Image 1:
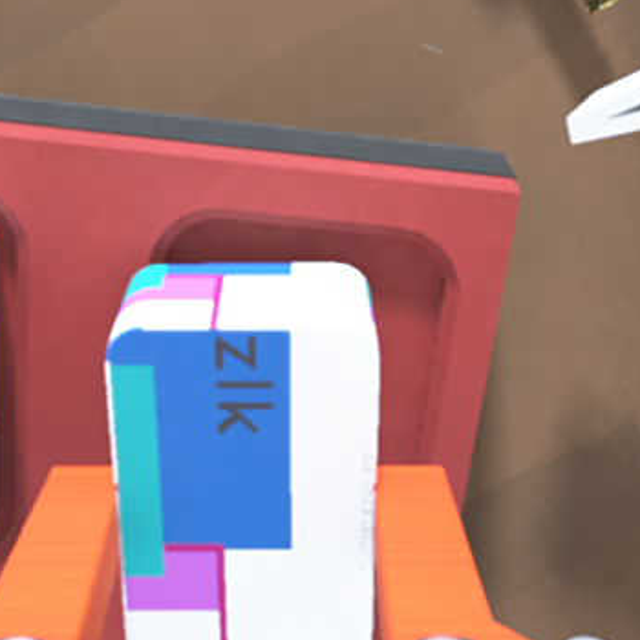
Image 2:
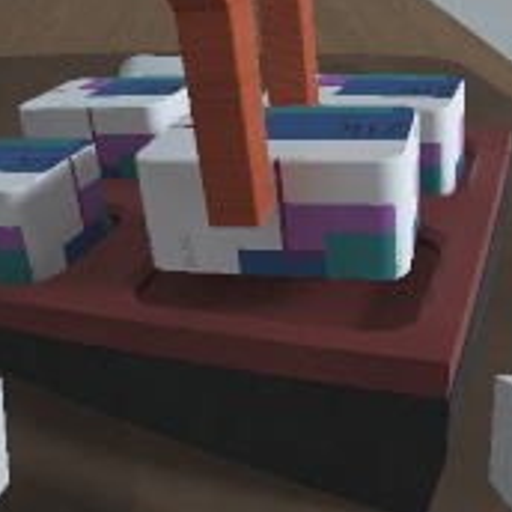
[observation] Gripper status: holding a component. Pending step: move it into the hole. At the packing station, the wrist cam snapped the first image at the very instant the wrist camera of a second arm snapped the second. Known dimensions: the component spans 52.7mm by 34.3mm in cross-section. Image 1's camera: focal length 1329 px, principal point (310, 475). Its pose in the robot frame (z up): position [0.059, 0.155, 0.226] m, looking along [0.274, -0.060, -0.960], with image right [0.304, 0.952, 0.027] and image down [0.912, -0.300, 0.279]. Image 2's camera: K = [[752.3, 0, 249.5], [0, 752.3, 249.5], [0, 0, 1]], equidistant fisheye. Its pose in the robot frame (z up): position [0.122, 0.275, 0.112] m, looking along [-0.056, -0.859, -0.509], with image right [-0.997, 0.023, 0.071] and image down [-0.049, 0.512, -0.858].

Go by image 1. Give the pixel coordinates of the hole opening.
(288, 422)
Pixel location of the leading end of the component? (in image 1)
(251, 433)
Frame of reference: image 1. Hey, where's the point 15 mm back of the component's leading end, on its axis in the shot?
(248, 480)
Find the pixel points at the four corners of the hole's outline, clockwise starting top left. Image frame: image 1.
(165, 216), (454, 247), (395, 600), (142, 576)
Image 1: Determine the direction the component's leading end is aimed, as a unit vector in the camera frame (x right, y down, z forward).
[-0.01, -0.46, 0.89]
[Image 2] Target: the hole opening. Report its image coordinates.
(289, 261)
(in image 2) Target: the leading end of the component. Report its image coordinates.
(291, 237)
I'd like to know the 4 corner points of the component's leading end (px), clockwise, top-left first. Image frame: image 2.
(202, 203), (421, 207), (407, 282), (146, 271)
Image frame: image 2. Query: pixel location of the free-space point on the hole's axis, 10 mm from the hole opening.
(285, 217)
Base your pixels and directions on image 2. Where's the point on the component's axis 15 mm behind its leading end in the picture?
(285, 172)
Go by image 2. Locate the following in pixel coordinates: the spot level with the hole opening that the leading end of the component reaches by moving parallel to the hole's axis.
(292, 249)
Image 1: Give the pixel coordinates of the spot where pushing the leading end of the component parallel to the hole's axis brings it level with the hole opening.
(252, 425)
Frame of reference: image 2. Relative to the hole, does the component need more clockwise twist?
Yes.
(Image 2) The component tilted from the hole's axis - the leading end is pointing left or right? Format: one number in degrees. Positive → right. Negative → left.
0
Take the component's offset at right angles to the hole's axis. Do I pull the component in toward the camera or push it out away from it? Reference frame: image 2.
Pull it in toward the camera, 5.4 mm.
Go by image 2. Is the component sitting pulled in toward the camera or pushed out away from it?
Pushed out away from the camera, 5.4 mm.
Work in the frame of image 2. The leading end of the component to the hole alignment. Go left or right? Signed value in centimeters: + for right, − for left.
-0.09
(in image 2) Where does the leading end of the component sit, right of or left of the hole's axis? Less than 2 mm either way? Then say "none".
none
